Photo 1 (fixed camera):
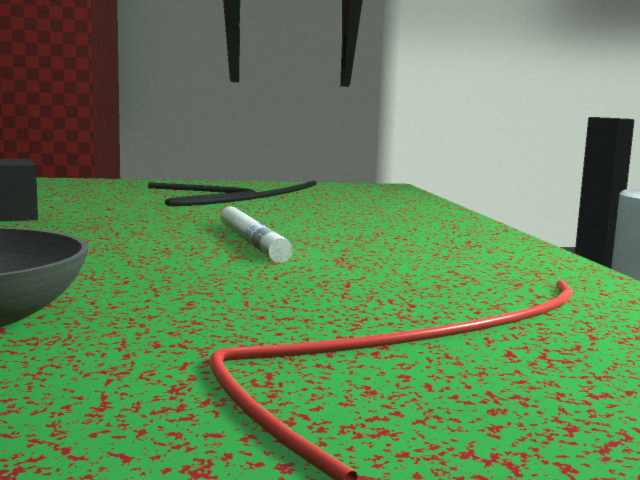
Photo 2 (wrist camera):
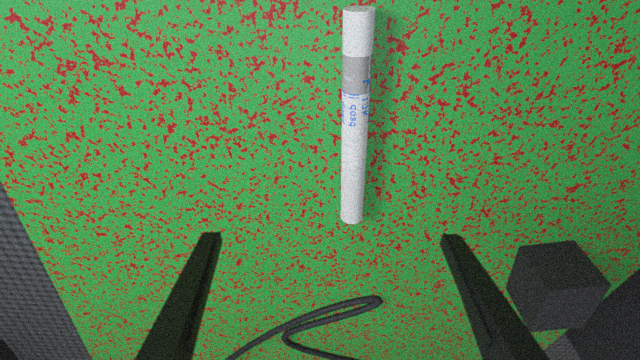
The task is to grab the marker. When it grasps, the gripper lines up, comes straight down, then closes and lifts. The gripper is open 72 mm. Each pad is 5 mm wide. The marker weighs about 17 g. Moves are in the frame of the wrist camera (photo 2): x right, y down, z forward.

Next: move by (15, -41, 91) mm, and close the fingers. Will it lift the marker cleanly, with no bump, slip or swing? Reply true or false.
false

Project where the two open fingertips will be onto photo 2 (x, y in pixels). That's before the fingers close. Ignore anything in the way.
(291, 141) and (410, 143)

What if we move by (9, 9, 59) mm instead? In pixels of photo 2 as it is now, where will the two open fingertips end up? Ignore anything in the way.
(274, 235) and (416, 236)

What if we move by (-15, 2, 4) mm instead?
(180, 240) and (392, 242)

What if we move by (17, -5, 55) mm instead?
(290, 207) and (435, 208)
